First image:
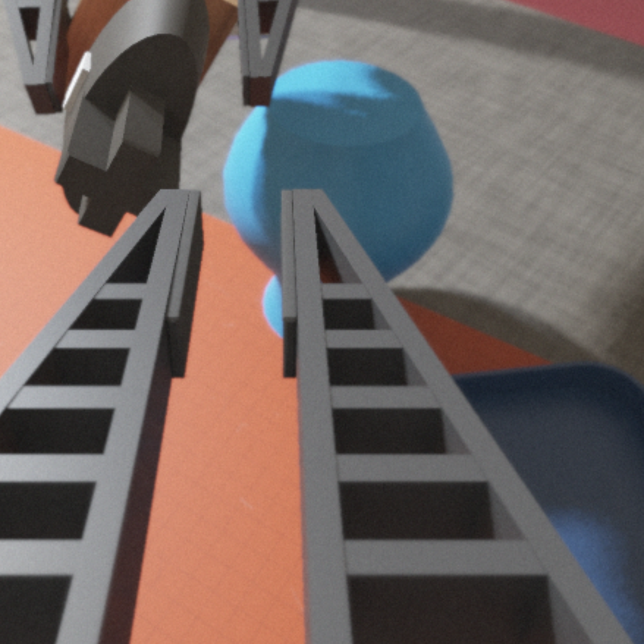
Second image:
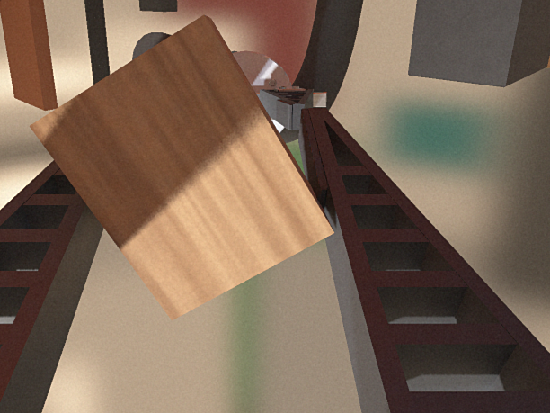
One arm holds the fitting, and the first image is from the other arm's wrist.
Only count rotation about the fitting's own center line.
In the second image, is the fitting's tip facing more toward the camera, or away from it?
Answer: away

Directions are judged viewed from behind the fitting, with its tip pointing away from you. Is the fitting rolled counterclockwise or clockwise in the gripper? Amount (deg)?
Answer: counterclockwise, 31 deg

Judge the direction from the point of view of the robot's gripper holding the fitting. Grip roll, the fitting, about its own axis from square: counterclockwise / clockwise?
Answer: counterclockwise

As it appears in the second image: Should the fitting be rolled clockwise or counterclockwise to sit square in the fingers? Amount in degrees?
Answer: clockwise, 31 deg

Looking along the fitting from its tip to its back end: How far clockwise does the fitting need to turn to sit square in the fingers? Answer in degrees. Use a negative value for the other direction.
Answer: -31
